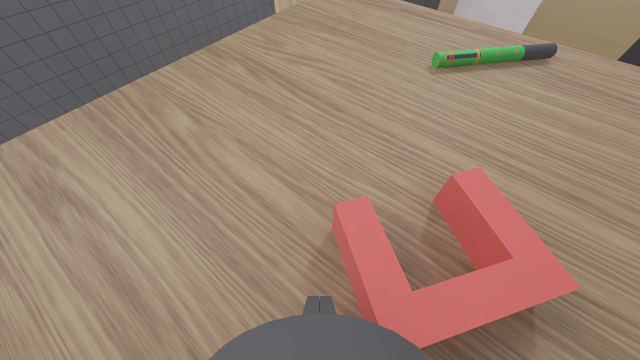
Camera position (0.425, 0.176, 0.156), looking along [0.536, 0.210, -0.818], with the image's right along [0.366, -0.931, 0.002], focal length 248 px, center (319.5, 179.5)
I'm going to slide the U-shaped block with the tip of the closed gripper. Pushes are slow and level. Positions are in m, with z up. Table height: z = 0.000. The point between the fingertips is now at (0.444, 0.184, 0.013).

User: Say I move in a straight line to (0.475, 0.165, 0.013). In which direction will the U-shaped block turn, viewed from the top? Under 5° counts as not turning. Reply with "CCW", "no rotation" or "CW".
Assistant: CW

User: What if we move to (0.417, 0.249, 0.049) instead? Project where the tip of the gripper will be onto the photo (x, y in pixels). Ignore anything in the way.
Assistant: (142, 294)

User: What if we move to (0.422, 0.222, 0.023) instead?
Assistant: (225, 318)
